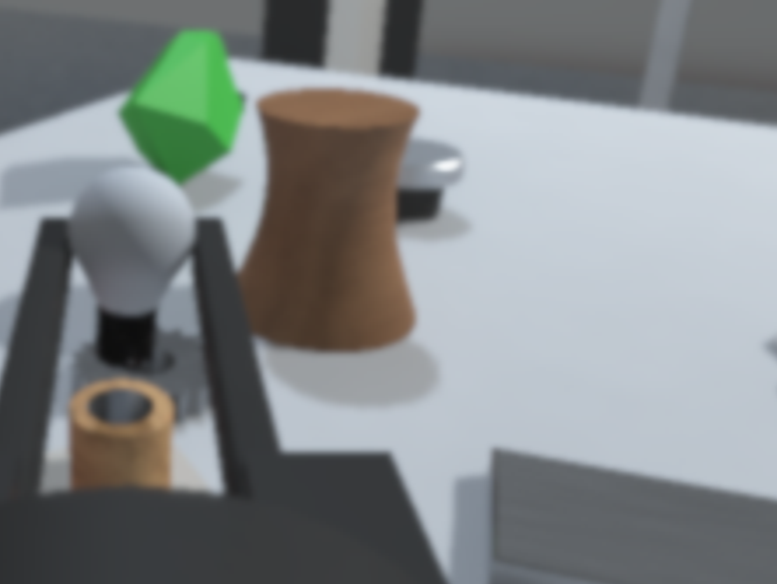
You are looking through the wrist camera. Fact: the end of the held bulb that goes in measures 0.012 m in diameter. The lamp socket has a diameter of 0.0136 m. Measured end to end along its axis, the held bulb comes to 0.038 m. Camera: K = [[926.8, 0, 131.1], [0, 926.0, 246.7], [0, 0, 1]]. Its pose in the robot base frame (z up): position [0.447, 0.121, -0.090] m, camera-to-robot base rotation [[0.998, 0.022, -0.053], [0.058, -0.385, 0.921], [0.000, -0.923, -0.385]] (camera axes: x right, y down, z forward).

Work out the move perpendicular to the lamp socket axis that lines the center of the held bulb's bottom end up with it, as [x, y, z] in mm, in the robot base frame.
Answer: [-0.9, 0.6, 0.0]
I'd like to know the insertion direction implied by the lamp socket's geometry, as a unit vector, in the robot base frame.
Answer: [0.00, 0.00, -1.00]
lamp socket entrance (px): [120, 406]
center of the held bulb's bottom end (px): [124, 355]
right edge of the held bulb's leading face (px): [154, 356]
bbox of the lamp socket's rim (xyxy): [86, 388, 154, 425]
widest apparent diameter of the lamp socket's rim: 68 px
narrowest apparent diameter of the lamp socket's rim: 37 px
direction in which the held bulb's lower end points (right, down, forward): [-0.05, 0.92, 0.38]
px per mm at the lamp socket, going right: 5.0
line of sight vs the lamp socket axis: 57.6°
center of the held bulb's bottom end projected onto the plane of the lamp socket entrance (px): [124, 407]
